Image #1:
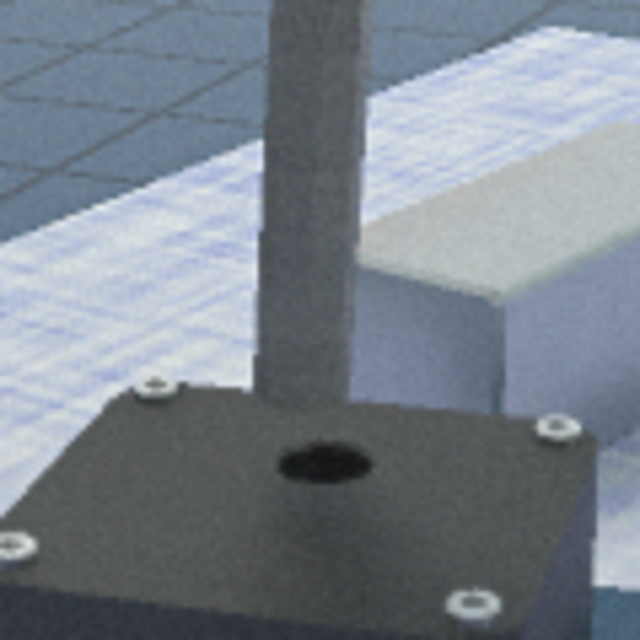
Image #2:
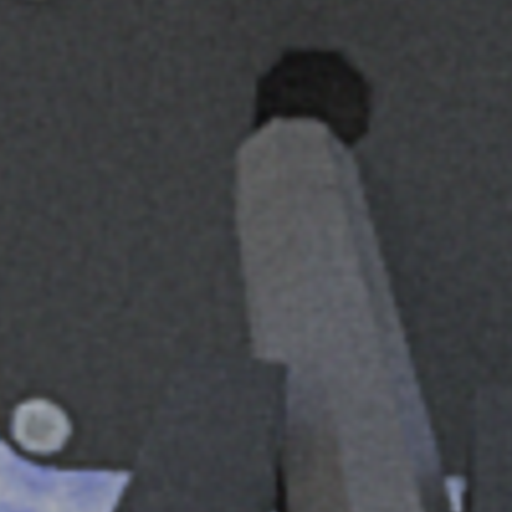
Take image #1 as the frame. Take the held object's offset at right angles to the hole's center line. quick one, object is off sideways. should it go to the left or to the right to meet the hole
to the right

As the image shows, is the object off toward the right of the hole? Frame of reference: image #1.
No

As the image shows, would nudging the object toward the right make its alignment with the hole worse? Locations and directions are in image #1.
No

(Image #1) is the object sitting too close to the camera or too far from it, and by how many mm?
too close to the camera, 2.6 mm

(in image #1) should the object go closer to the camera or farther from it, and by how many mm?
farther from the camera, 2.6 mm

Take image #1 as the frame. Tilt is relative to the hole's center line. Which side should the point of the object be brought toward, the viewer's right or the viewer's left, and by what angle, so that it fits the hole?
The viewer's right, 3.6°

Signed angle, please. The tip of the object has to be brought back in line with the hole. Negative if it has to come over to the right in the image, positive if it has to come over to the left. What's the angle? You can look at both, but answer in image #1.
-3.6°
